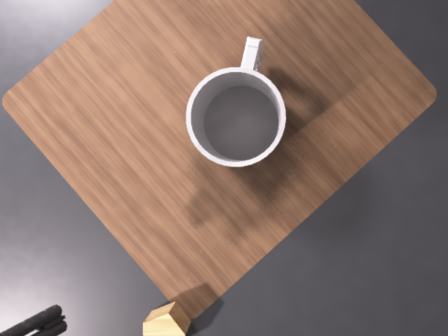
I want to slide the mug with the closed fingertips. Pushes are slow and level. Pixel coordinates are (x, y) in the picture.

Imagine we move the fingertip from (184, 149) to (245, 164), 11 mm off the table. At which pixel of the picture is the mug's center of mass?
(240, 113)

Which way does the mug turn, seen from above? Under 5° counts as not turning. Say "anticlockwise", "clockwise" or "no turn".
anticlockwise
